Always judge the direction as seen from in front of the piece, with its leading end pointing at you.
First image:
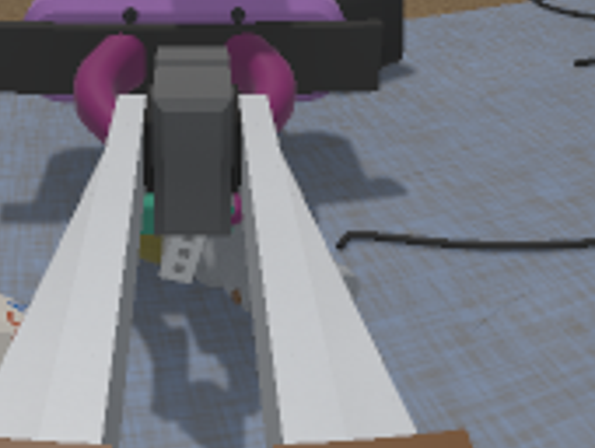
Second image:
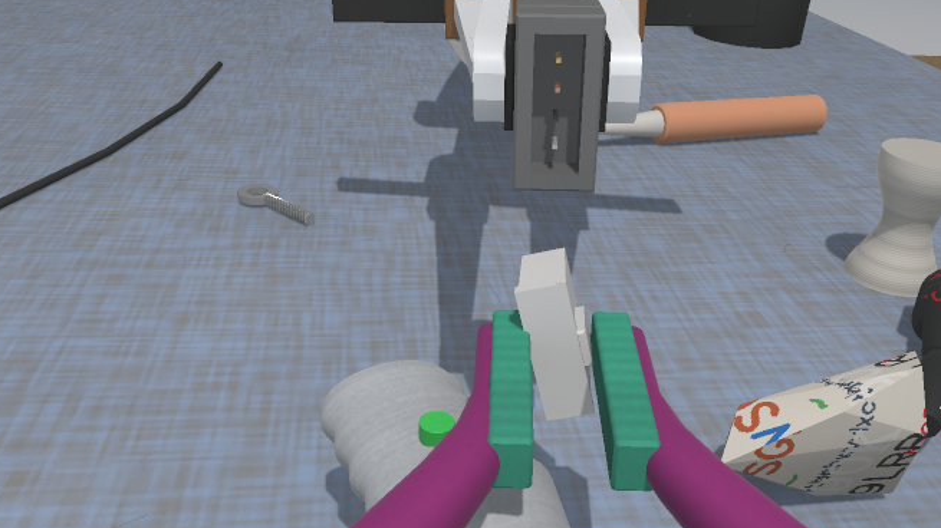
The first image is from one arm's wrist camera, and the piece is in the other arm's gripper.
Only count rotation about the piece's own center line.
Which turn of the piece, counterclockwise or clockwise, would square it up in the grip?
Counterclockwise
